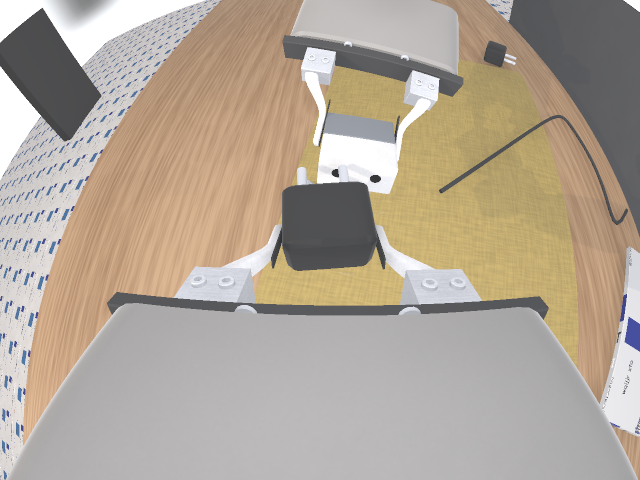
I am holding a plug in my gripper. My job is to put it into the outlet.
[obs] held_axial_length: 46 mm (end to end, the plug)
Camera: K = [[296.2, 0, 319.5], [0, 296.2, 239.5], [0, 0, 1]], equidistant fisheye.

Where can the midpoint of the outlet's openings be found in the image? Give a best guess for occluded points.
[356, 175]
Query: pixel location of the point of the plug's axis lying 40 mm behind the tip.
[329, 245]
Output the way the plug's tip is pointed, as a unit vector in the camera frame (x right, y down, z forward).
[-0.07, -0.89, 0.46]
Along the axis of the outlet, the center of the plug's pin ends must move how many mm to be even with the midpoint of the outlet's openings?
4 mm
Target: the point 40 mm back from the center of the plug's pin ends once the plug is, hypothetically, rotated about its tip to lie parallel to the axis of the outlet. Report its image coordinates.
[310, 239]
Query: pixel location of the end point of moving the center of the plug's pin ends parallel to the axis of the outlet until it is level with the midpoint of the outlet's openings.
[323, 161]
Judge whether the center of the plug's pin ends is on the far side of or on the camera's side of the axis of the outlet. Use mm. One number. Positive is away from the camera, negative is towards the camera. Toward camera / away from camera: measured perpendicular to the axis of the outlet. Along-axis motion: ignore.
-7
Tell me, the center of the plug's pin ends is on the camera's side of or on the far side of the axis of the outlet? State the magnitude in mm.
Camera's side, 7 mm
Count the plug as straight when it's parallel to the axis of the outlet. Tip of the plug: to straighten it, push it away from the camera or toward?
Away
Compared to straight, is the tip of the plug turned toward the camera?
Yes
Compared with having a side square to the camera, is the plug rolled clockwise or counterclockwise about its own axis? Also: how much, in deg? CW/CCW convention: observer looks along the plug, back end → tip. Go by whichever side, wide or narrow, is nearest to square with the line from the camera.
Clockwise, 3°
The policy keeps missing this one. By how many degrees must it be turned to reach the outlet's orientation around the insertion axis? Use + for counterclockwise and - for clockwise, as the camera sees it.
-5°
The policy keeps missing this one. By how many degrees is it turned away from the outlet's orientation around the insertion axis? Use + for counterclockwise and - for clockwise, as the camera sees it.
5°
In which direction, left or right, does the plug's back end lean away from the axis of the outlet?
Right
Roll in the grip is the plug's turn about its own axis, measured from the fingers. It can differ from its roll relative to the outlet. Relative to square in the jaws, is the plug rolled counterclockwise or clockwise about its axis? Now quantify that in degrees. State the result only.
0°
